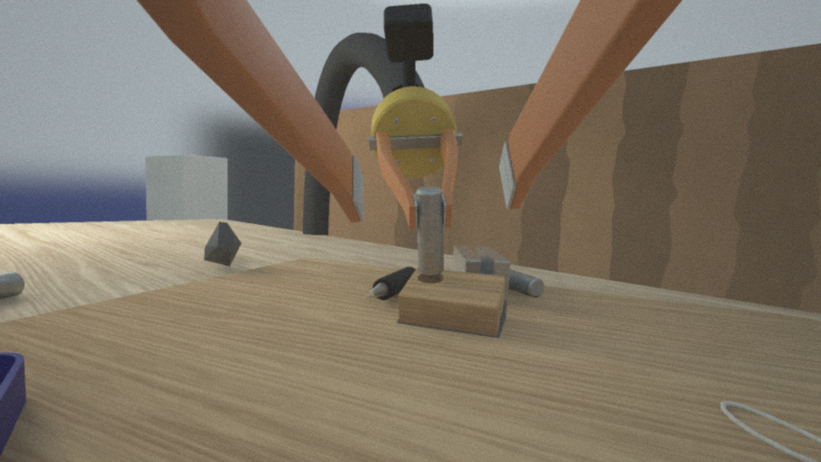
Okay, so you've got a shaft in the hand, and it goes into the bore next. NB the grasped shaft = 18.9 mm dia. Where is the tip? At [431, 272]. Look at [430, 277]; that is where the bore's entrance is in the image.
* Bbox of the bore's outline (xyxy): [417, 271, 444, 283]
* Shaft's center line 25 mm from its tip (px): [430, 240]
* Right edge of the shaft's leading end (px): [441, 271]
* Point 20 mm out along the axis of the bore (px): [430, 253]
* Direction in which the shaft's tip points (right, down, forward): [0.04, 0.94, 0.34]
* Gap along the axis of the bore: 5 mm
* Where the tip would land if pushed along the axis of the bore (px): [431, 278]
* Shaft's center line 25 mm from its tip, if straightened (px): [430, 240]
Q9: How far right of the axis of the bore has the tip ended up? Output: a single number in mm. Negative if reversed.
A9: 0
